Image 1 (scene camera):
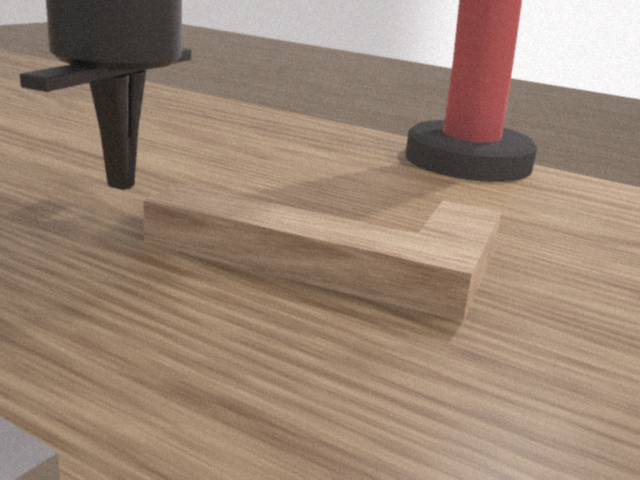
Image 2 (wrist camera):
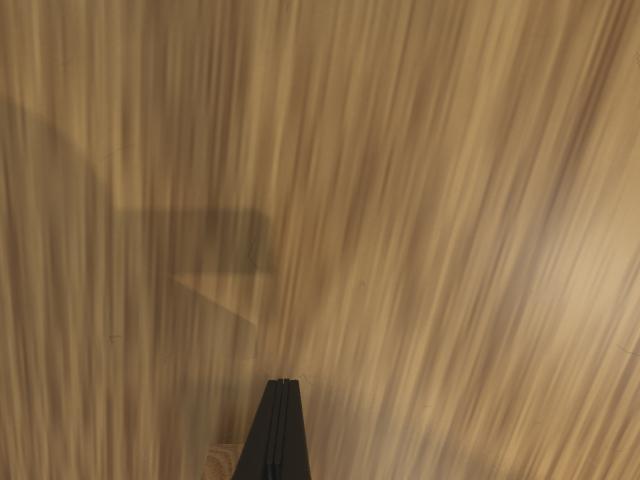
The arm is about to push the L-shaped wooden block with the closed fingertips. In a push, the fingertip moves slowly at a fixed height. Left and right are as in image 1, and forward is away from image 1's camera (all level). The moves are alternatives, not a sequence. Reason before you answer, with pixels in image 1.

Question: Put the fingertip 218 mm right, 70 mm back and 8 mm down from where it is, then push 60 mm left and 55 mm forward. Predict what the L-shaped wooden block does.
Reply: Center of mass: [346, 245]
Path: [586, 293] to [430, 234]
Looking along the push, its line passes 52 mm right of the center of mass.
Pushing on the right turns it counterclockwise.
Answer: It slides, and turns counterclockwise by about 20° (seen from above).

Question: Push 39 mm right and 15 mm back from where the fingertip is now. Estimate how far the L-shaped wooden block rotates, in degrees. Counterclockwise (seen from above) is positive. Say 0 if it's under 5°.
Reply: Center of mass: [346, 245]
Path: [121, 186] to [192, 202]
The line of the push goes through the center of mass.
That leaves almost no lever to turn it.
Answer: 0
